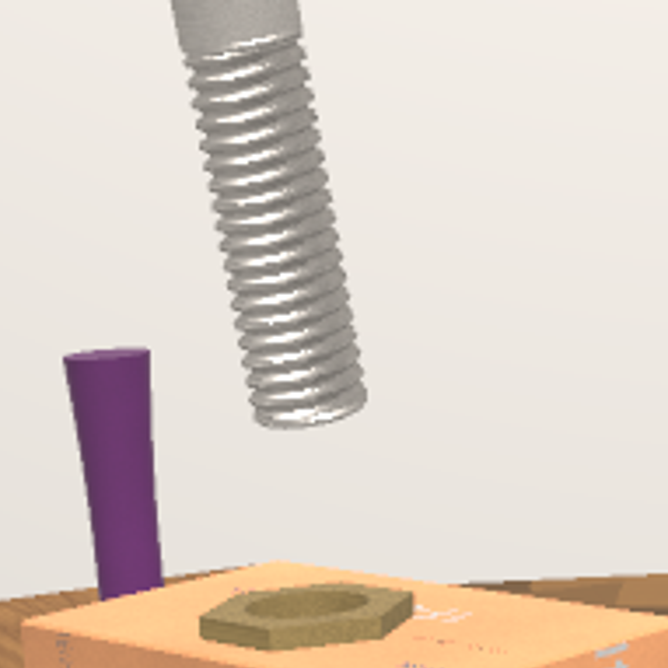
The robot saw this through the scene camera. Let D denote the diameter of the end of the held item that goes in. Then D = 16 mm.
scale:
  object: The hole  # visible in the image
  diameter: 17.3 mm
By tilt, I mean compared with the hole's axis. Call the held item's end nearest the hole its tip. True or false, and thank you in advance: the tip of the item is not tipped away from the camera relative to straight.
False
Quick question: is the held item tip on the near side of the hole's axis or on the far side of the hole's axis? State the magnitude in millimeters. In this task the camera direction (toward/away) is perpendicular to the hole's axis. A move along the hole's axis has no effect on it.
Can't tell exactly from this view: probably between 4.0 mm to the near side and 6.0 mm to the far side. A closer look or another angle would help.
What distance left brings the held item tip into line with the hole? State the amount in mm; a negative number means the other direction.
2.8
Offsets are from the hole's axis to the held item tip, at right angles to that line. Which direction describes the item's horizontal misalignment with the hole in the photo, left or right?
Right
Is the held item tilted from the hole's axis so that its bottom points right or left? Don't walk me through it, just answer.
Right
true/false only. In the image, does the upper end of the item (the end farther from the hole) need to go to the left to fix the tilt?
false
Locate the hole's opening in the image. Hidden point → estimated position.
(306, 604)
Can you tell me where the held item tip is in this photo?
(311, 410)
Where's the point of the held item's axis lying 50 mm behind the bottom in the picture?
(238, 23)
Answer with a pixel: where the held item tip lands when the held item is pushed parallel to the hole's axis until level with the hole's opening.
(327, 606)
